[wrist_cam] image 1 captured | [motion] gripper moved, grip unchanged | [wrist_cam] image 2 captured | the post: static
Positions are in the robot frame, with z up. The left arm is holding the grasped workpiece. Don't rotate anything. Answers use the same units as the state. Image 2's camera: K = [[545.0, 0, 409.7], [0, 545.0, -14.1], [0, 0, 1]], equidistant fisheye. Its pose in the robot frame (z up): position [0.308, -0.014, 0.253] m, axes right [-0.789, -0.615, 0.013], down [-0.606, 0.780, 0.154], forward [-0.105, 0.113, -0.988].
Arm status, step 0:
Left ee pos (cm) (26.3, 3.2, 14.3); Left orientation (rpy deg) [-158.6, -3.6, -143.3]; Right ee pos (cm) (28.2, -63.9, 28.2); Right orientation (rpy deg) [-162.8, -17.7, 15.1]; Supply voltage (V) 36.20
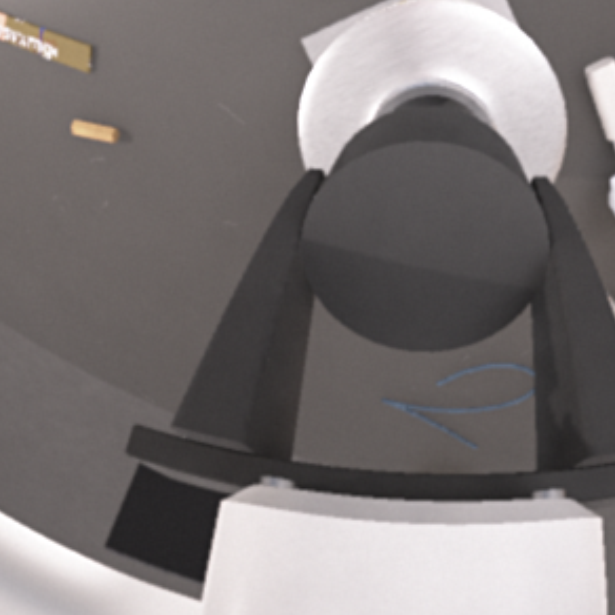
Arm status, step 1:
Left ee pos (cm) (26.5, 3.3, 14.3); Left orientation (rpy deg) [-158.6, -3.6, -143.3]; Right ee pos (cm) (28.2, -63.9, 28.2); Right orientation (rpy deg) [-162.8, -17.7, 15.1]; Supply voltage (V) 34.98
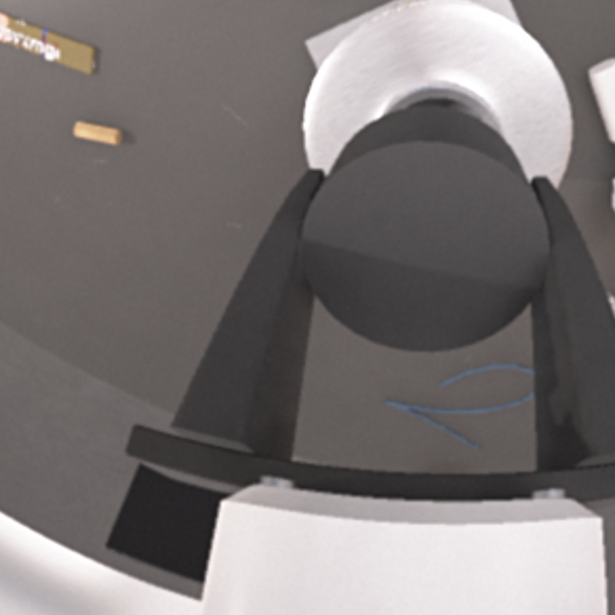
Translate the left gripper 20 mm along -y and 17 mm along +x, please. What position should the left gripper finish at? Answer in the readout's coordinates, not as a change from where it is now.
(28.2, 1.3, 14.3)
